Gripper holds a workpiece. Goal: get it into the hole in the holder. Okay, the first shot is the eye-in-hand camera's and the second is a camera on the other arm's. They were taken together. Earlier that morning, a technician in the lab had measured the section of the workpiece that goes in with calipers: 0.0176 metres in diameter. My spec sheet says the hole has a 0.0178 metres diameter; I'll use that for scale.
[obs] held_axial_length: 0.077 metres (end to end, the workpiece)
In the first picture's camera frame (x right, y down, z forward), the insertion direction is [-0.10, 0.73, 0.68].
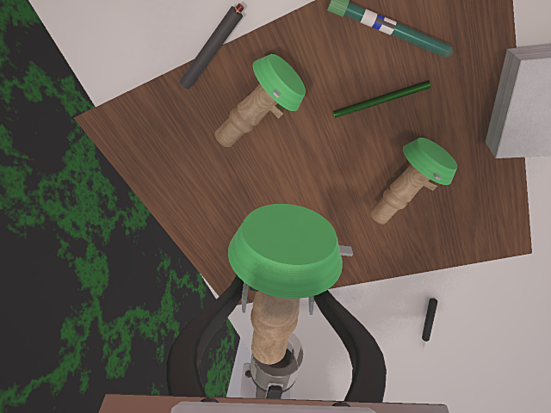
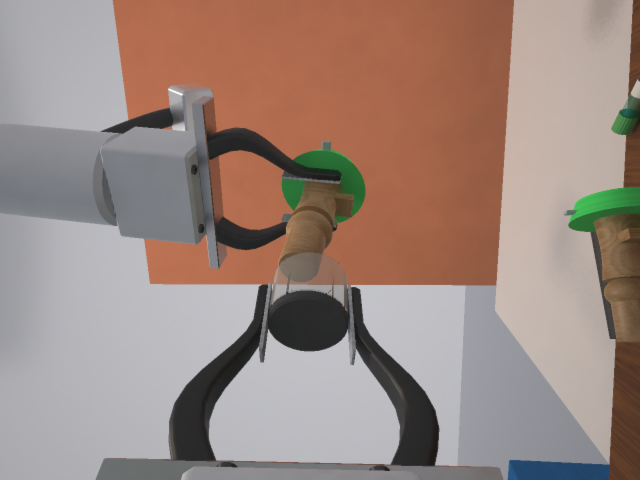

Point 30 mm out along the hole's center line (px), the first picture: (284,322)
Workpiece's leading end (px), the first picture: (268,348)
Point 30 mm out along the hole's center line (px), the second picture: (314,234)
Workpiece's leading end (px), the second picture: (297,267)
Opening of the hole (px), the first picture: (277,351)
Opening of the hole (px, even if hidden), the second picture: (310,279)
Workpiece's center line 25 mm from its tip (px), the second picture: (309,233)
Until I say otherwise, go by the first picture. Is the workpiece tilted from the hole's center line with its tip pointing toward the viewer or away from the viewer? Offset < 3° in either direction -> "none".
Toward
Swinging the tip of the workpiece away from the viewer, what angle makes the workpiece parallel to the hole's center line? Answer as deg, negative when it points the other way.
8
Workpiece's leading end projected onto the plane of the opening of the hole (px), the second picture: (295,290)
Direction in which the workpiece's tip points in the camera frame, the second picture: [-0.17, 0.60, -0.78]
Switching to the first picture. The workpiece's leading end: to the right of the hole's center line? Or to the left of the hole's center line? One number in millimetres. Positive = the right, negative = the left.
-5.1
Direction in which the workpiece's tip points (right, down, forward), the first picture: [-0.12, 0.81, 0.57]
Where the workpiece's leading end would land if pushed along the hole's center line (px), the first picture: (266,361)
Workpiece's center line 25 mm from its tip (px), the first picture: (274,317)
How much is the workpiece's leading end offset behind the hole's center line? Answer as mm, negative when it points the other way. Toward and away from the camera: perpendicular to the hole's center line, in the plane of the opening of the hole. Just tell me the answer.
-6.9
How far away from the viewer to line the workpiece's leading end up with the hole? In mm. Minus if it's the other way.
6.9
